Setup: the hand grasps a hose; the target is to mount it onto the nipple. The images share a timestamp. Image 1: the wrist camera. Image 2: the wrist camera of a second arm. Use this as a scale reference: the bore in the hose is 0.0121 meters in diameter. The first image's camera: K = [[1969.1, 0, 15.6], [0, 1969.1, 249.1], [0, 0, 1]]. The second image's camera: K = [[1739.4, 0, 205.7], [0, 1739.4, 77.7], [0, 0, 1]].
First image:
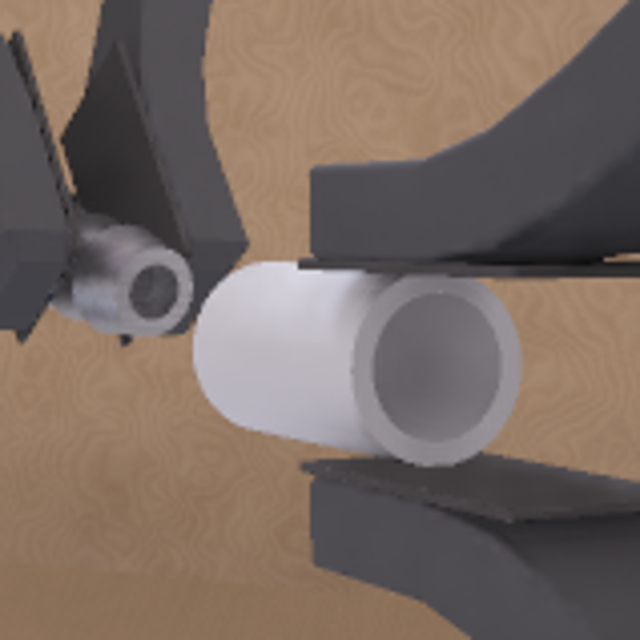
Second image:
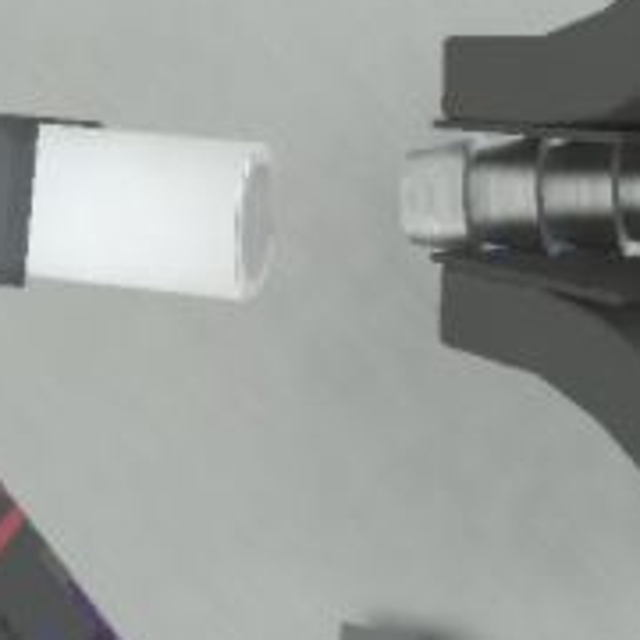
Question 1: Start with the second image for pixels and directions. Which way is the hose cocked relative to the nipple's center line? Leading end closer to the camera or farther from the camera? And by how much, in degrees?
farther, 10°
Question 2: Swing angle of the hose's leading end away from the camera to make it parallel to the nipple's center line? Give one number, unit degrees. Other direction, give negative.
-10
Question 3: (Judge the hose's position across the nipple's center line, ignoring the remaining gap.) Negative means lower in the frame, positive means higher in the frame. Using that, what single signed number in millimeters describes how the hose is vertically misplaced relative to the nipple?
-2.0 mm
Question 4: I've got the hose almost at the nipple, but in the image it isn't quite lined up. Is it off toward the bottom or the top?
bottom
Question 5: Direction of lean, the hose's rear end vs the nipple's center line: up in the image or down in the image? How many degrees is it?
up, 7°
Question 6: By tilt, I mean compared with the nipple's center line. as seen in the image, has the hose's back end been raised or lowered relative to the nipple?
it's been raised.
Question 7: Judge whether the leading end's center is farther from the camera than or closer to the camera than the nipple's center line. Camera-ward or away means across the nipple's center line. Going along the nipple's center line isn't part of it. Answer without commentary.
farther
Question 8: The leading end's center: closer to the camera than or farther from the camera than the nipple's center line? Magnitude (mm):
farther, 1.8 mm
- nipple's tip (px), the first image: (154, 291)
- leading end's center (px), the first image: (268, 346)
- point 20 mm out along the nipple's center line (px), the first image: (267, 334)
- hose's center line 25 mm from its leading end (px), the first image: (412, 364)
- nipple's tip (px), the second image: (415, 197)
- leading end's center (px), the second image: (258, 222)
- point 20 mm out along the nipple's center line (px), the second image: (227, 202)
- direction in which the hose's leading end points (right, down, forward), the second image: [0.96, 0.08, -0.28]
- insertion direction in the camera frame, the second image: [0.90, -0.06, -0.44]
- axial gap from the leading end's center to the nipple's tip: 17.4 mm
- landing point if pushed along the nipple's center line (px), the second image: (422, 218)
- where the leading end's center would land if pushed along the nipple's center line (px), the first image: (170, 308)
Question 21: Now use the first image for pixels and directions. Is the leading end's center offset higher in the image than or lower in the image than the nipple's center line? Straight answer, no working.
lower
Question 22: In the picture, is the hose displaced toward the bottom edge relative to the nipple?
Yes
